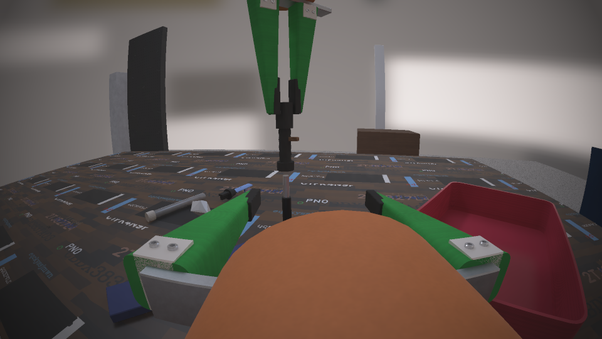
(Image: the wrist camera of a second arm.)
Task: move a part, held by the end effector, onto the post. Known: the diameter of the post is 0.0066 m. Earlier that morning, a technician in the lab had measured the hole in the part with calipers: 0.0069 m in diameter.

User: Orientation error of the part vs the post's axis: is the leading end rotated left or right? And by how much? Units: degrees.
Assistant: 0°

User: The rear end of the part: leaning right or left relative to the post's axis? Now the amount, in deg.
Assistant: 0°

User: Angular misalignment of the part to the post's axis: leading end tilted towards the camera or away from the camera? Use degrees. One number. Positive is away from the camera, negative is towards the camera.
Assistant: 0

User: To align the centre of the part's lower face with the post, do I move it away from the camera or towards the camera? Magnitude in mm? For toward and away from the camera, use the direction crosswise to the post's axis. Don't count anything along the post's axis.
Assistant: Hard to tell from this view: probably between 7 mm towards and 11 mm away. A closer look or another angle would help.
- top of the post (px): (285, 175)
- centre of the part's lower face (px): (285, 169)
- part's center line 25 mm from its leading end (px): (285, 146)
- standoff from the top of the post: 6 mm
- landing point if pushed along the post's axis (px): (285, 175)
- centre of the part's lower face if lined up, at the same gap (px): (285, 169)
